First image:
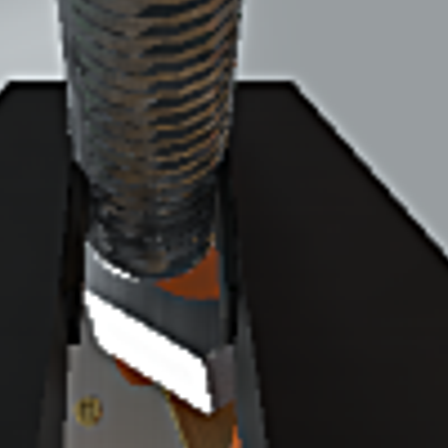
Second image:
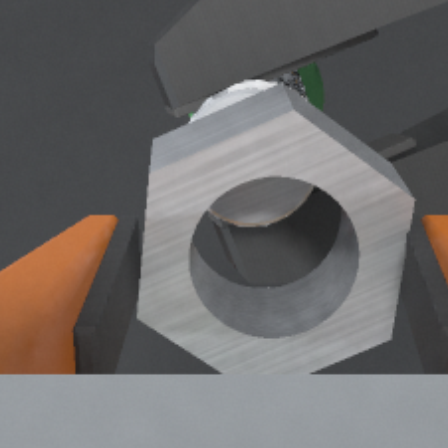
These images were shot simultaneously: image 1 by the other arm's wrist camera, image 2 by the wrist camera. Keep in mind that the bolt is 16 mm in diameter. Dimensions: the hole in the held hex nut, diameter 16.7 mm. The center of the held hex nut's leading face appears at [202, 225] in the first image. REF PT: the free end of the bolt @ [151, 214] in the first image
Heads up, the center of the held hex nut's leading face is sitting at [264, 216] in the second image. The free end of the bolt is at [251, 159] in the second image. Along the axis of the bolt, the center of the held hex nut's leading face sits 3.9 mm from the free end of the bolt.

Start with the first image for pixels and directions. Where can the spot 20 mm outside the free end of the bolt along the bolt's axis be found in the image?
[151, 292]

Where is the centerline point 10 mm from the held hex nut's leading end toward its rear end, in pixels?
[208, 268]

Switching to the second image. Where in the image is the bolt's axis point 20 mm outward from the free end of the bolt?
[249, 197]

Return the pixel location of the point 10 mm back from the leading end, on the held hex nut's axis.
[271, 247]

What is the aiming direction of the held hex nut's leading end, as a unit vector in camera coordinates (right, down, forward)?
[-0.07, -0.35, 0.93]

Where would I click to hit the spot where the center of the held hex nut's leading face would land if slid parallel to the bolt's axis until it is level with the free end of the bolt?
[264, 208]

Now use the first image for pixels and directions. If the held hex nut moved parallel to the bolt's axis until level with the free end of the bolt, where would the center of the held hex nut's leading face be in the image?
[203, 208]

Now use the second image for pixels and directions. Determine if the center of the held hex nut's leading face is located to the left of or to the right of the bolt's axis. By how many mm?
1.5 mm right

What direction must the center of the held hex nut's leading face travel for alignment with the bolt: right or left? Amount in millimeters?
1.5 mm left

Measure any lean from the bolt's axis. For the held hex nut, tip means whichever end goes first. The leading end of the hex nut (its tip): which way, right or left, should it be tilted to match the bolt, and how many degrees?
Right, 4°

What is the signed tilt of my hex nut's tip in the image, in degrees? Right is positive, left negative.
-4°

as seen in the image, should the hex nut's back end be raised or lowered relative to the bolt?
it should be raised.

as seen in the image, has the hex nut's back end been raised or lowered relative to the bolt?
it's been lowered.

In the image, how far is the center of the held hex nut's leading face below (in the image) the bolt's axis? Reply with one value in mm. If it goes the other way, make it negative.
5.6
